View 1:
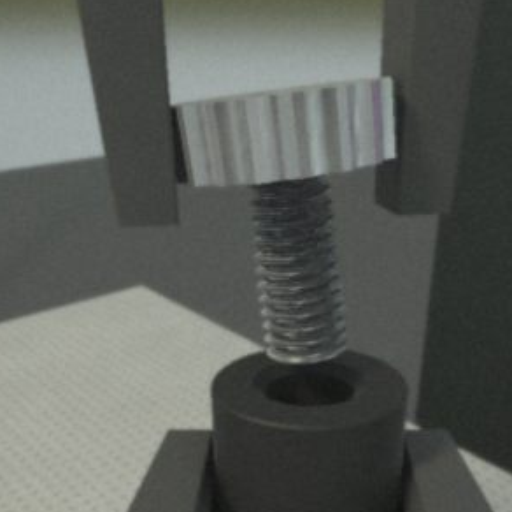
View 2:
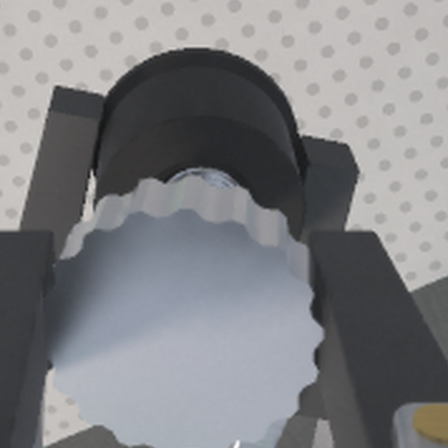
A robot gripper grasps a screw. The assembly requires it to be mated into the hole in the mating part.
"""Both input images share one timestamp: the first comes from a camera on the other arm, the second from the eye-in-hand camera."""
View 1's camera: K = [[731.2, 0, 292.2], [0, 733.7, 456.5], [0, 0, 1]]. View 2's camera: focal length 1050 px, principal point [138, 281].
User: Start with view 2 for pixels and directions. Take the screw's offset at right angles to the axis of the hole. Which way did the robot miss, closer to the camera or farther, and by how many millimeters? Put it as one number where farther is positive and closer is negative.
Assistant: -2.9 mm

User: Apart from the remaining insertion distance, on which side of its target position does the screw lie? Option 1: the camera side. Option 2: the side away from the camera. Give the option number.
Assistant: 1

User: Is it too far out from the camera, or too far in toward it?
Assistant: Too far in toward the camera, 2.9 mm.

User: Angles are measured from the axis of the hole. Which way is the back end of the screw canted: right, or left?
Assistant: It's canted left.

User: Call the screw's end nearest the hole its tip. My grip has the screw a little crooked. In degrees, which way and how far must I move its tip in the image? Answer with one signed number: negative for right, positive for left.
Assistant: 6°

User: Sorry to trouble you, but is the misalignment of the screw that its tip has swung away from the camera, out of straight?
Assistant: Yes
